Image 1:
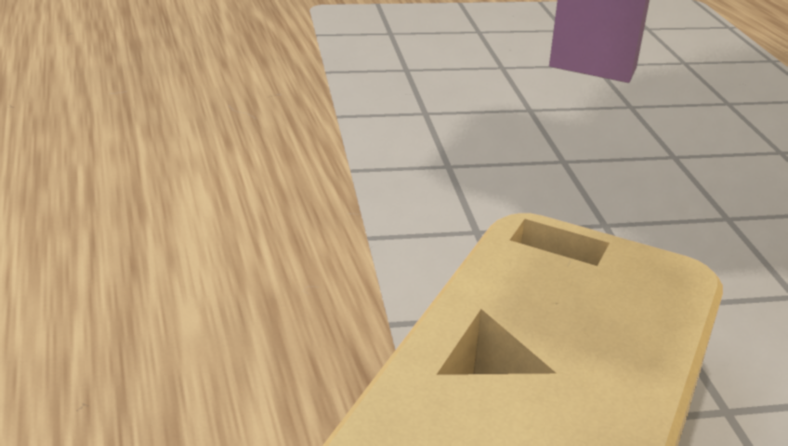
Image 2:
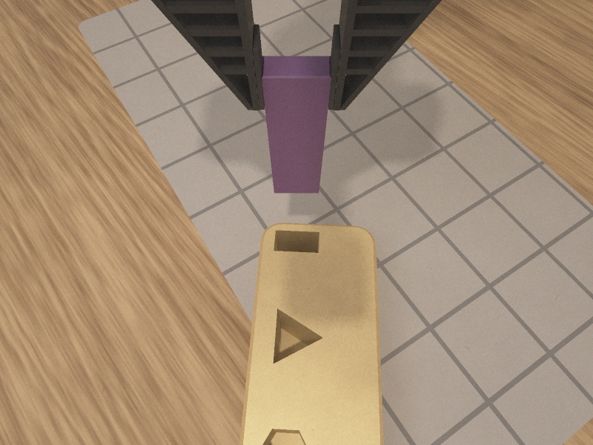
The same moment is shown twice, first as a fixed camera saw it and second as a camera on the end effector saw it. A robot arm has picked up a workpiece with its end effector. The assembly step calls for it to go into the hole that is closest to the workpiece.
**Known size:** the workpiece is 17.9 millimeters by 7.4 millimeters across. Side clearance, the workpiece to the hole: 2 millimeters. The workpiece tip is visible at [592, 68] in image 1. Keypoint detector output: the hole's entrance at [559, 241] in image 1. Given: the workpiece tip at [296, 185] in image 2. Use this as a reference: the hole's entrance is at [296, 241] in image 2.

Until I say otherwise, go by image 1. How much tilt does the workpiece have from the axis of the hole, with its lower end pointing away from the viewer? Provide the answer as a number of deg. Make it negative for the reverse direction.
6

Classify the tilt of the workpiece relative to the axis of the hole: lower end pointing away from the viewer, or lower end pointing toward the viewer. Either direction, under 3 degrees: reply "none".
away

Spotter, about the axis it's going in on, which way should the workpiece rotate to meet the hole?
Clockwise

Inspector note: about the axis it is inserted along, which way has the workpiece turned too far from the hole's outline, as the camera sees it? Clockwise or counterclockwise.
counterclockwise

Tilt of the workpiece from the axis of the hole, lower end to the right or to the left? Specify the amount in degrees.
right, 1 degree

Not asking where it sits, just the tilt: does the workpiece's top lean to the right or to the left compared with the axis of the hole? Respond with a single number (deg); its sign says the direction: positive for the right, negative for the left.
-1

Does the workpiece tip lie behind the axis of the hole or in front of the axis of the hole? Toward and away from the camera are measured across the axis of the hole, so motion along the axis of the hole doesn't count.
behind
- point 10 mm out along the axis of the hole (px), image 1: [565, 206]
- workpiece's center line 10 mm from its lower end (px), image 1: [599, 27]
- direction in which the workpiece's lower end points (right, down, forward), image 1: [-0.01, 0.79, 0.61]
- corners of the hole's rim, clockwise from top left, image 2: [275, 230], [319, 232], [318, 252], [273, 250]
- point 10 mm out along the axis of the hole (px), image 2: [296, 232]
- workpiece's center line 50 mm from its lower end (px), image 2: [296, 107]
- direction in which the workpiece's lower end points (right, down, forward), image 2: [0.00, 0.38, 0.92]
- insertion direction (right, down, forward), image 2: [0.01, 0.48, 0.88]
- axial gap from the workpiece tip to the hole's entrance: 43.6 mm
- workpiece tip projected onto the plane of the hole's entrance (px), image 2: [297, 234]
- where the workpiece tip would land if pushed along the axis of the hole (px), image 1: [564, 233]

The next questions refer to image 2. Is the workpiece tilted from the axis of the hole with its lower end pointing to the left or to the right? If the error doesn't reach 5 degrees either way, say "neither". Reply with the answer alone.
neither
